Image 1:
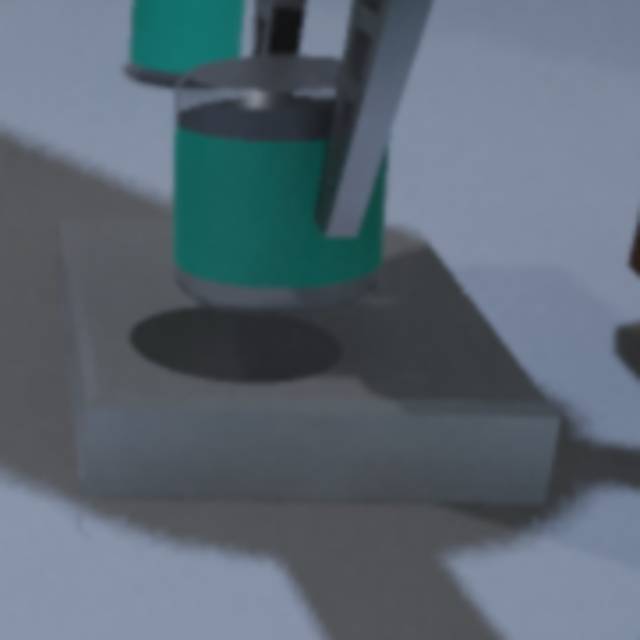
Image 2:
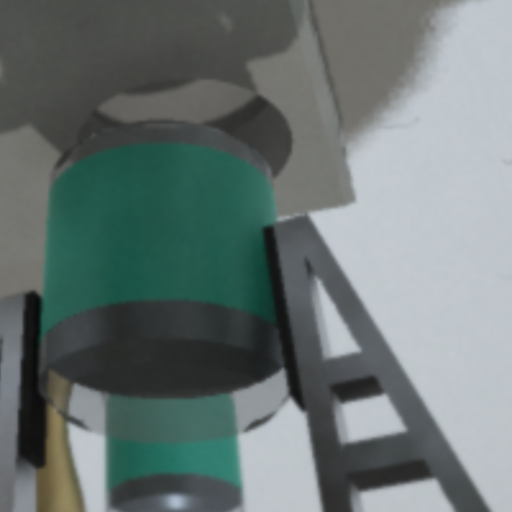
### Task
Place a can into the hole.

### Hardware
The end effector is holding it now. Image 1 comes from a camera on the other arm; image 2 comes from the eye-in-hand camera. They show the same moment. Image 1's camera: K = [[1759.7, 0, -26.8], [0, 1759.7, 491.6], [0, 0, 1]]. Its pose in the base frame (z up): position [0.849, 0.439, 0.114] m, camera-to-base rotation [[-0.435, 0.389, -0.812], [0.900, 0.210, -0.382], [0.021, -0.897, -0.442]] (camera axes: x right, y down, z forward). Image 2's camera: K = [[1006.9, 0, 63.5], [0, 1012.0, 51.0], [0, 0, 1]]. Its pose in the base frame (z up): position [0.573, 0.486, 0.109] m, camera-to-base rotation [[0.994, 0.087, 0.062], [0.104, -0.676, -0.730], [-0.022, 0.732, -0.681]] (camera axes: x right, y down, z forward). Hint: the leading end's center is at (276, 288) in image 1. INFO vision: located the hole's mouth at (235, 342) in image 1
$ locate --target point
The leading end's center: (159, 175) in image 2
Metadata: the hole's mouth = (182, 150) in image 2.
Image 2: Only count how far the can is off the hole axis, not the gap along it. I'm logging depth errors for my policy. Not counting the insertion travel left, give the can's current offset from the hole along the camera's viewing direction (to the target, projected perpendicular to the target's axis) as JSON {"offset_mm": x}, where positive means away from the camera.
{"offset_mm": -5}
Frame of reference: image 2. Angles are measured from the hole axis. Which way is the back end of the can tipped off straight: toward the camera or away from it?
The back end is tipped away from the camera.
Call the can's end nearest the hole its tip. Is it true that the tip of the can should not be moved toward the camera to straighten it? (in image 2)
Yes
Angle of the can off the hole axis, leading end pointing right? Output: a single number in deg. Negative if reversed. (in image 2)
1
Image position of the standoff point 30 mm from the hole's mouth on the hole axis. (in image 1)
(253, 152)
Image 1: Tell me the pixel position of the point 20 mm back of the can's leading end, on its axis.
(280, 159)
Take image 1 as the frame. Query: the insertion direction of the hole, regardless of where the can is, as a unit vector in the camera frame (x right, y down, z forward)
[-0.02, 0.90, 0.44]
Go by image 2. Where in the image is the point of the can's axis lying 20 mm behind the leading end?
(163, 307)
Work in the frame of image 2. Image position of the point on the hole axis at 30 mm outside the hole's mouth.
(196, 333)
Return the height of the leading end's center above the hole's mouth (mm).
8
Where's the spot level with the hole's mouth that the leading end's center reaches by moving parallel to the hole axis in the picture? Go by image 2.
(157, 130)
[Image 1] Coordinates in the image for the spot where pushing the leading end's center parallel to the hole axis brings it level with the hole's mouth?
(271, 338)
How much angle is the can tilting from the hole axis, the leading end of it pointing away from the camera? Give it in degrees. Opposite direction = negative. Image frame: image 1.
-2
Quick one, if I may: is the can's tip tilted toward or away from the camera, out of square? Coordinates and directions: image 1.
Toward
